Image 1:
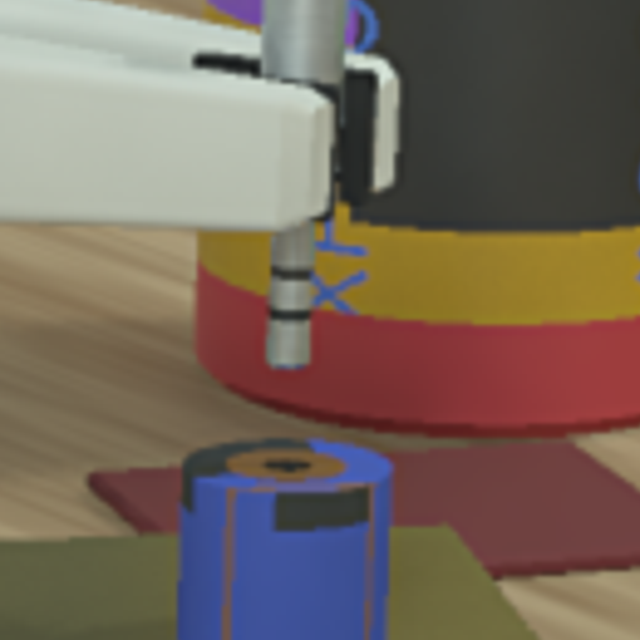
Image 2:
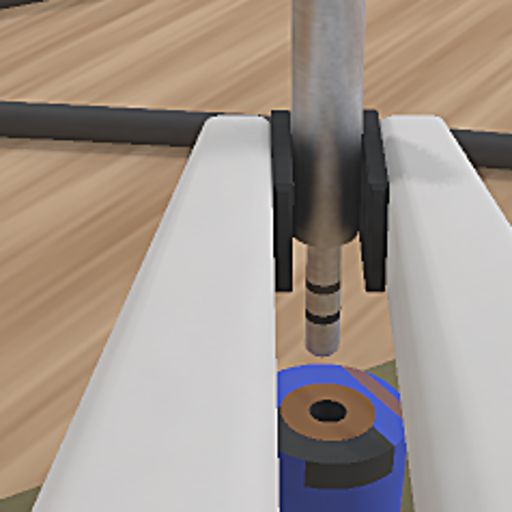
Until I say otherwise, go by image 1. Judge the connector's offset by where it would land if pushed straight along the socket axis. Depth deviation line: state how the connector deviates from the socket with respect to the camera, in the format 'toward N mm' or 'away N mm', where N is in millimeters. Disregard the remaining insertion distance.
away 1 mm
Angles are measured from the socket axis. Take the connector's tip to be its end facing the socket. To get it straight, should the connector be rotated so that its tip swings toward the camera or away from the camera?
Away from the camera
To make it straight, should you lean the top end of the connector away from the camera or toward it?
toward
